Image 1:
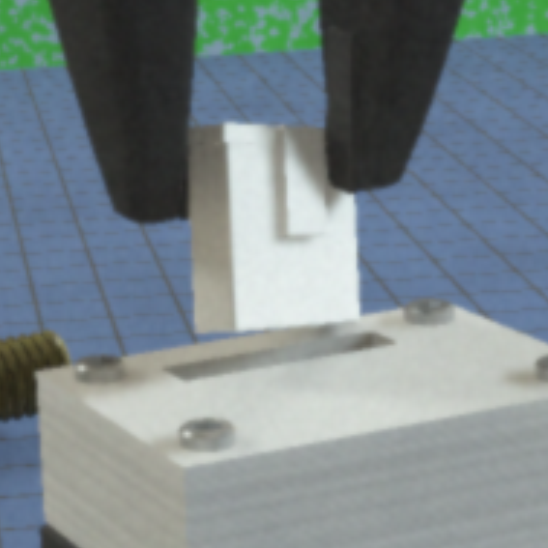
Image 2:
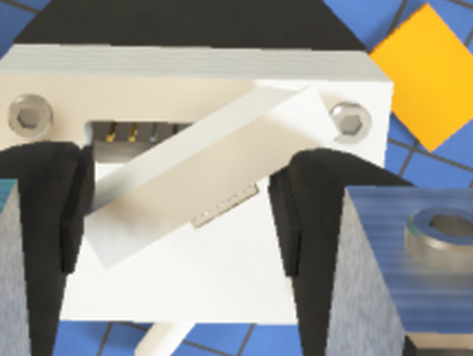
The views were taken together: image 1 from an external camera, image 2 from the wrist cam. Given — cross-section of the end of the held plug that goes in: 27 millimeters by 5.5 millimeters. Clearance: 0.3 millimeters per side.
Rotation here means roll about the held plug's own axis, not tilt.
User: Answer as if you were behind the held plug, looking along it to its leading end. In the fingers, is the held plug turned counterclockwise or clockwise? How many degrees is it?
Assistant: Counterclockwise, 31°
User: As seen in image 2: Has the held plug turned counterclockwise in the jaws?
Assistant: Yes
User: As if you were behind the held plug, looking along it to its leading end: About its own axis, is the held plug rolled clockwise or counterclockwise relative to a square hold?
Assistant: Counterclockwise
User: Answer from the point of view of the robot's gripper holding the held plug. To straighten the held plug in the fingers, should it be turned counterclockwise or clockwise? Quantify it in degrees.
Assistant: Clockwise, 31°
